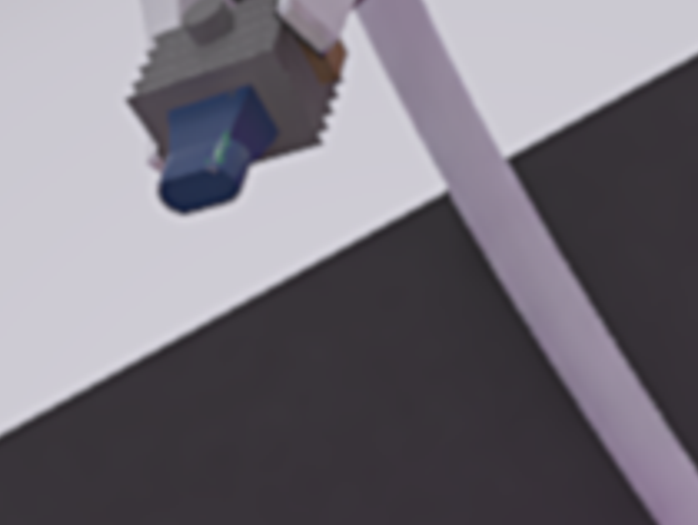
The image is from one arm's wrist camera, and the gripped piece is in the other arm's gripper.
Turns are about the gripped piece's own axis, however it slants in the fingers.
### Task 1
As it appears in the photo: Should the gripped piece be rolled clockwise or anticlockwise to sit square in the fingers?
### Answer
anticlockwise
